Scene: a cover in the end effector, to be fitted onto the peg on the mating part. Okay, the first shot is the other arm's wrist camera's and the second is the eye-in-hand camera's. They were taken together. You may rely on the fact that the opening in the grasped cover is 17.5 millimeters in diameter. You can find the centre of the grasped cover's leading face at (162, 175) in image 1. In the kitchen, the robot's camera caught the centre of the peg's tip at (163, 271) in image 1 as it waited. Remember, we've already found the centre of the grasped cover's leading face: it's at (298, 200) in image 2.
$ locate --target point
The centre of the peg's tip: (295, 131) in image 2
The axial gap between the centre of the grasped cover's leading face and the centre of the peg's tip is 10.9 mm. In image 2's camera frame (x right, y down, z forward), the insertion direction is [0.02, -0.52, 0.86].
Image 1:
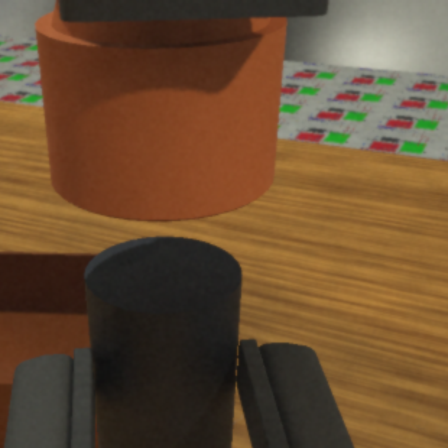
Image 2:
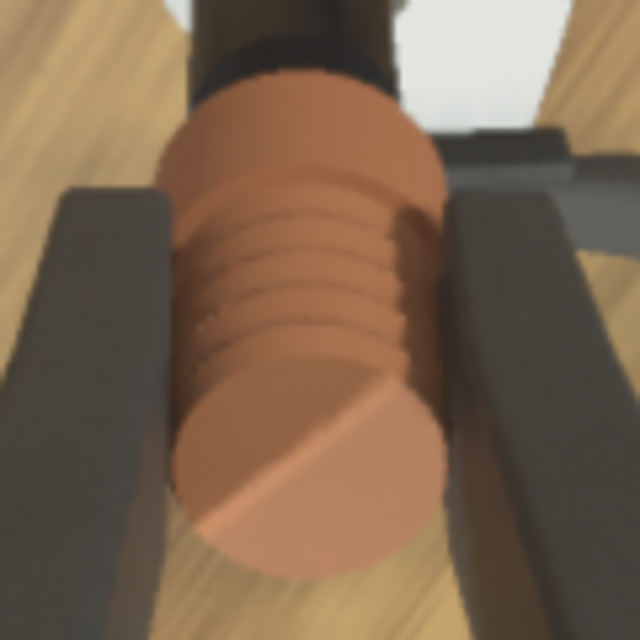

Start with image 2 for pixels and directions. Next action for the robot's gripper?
It's lined up and straight, so slide it straight on.
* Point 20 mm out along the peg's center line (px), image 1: (161, 80)
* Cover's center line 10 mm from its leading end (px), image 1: (160, 70)
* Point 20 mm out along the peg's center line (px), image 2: (301, 263)
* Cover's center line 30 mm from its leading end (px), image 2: (307, 426)
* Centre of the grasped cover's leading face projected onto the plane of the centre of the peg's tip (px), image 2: (295, 131)
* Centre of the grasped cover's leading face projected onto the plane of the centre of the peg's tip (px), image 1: (163, 271)
